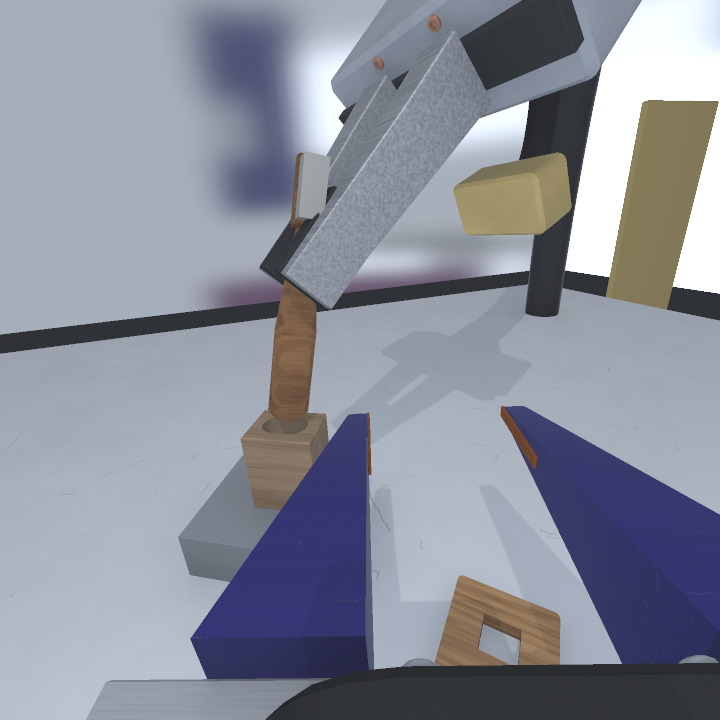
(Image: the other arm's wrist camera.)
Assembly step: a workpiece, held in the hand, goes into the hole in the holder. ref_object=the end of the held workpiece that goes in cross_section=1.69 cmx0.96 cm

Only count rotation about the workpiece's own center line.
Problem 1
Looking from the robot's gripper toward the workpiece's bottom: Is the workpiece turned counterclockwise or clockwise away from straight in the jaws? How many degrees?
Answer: Clockwise, 14°
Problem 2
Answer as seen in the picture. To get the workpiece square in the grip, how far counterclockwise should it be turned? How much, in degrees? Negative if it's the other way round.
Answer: 14
